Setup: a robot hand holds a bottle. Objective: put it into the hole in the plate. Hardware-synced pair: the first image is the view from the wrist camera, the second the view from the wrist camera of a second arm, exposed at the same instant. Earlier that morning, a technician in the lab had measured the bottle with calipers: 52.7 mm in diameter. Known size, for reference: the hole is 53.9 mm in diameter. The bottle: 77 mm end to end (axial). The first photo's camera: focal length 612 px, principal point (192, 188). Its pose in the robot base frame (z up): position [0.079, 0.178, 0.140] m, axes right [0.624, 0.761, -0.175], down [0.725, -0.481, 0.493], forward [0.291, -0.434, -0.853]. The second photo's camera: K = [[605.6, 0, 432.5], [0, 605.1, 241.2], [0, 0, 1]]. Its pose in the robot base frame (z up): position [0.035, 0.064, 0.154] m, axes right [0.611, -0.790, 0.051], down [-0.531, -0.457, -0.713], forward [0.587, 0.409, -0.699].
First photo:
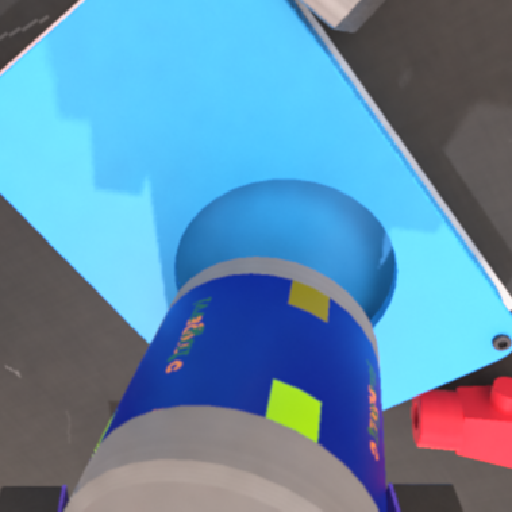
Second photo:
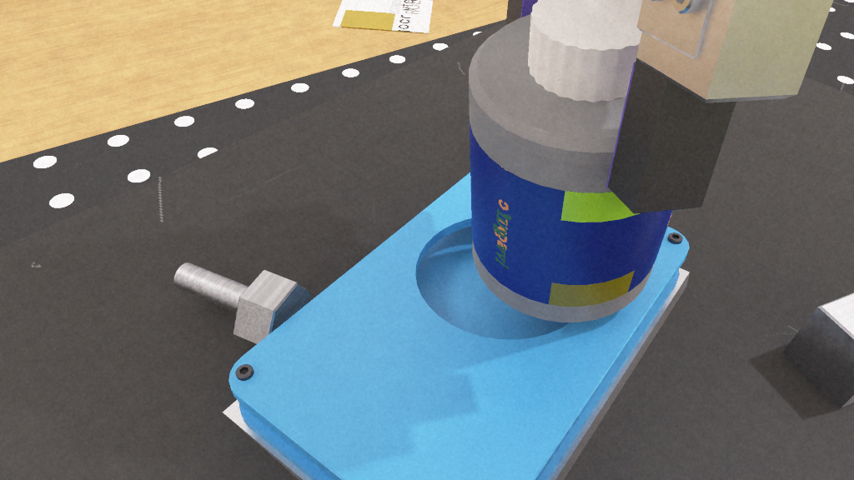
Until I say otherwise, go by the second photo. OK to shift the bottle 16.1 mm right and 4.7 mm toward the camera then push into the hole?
No. That move goes the wrong way. Swing the bottle's back end 9° away from the camera, pivoting on its leading end. Shift the bottle 16.1 mm left and 4.7 mm toward the camera. Then guide it straight in.
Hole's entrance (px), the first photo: (283, 277)
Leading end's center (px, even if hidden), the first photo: (268, 348)
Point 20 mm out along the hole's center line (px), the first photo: (284, 331)
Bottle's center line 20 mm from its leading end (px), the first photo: (255, 402)
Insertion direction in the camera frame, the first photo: [0.11, -0.45, 0.88]
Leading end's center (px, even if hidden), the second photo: (560, 251)
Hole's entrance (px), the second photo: (503, 270)
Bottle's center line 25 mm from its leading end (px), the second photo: (568, 193)
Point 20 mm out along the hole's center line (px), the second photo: (507, 220)
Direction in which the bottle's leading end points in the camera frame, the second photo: [0.07, 0.64, 0.77]
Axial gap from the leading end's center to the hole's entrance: 6.8 mm
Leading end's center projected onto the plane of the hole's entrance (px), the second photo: (557, 267)
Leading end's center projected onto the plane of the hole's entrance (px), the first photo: (268, 330)
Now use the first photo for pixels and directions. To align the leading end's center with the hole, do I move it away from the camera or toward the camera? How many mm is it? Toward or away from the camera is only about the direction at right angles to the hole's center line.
16.4 mm toward
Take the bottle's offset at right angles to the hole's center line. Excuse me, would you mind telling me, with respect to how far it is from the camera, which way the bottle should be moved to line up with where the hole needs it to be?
Nearer the camera
